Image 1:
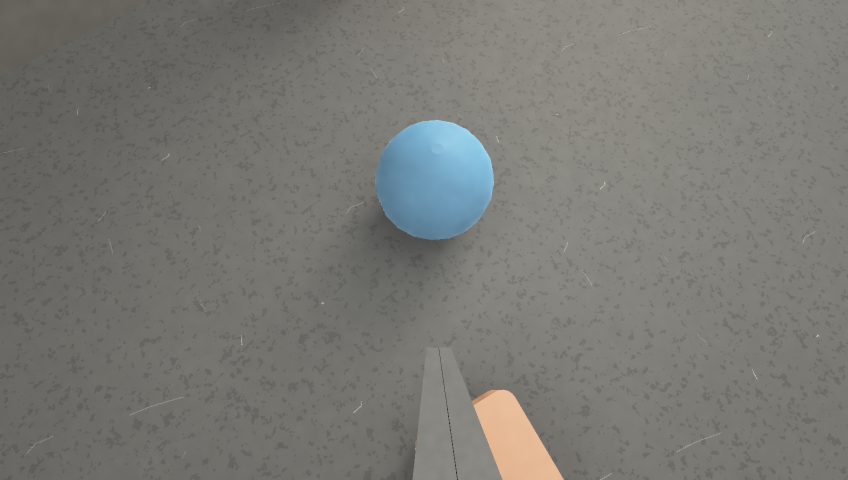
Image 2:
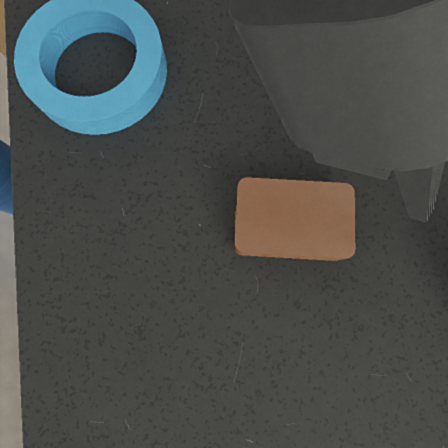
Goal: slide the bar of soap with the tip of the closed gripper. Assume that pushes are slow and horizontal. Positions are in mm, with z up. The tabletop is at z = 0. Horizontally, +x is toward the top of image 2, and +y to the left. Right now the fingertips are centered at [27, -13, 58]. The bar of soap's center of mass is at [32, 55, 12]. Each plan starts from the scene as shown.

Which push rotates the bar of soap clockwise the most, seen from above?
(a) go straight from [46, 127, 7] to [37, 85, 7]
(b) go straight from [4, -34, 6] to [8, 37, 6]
(b)

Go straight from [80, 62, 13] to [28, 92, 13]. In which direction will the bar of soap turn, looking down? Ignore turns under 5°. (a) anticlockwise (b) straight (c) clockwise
a

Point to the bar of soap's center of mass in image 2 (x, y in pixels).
[291, 220]

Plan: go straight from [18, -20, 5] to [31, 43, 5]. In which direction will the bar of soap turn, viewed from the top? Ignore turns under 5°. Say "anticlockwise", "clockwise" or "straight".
straight

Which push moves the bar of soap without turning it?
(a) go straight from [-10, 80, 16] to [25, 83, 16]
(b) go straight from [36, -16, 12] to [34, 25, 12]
(b)

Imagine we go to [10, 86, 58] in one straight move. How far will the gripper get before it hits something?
All the way

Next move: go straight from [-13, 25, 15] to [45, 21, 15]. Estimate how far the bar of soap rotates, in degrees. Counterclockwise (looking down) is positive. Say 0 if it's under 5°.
47

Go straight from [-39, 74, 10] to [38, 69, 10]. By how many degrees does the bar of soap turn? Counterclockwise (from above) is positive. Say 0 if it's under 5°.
-41

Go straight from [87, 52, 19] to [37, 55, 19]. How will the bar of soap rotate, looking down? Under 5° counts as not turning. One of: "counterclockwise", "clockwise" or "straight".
straight

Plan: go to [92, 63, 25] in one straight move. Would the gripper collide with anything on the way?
No.
